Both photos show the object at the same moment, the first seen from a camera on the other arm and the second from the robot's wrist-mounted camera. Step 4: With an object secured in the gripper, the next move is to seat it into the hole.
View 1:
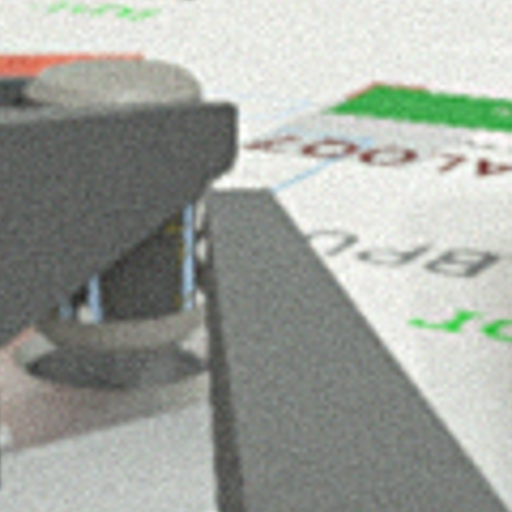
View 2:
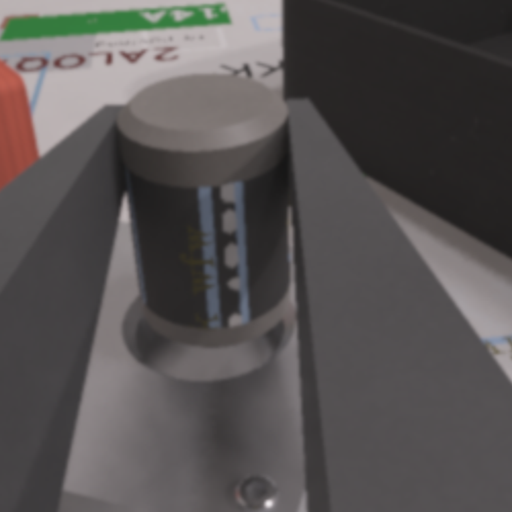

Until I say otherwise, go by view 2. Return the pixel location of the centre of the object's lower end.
(217,306)

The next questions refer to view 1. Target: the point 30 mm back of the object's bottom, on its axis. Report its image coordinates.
(114,121)

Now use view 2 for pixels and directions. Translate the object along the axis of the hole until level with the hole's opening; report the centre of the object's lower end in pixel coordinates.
(218,325)

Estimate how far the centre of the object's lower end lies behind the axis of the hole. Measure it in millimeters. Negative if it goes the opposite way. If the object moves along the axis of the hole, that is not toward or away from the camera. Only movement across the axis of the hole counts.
-1.9

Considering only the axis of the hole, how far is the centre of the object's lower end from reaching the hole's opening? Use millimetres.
4.0 mm

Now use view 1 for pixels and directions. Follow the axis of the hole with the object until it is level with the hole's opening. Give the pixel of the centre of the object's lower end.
(117,360)

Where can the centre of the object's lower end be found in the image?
(117,333)

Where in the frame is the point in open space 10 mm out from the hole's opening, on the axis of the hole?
(115,286)

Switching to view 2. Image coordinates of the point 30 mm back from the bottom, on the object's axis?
(204,141)

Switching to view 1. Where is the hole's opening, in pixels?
(116,354)

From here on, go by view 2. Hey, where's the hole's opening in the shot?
(209,318)

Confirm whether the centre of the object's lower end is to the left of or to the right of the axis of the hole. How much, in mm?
Right, 1.4 mm
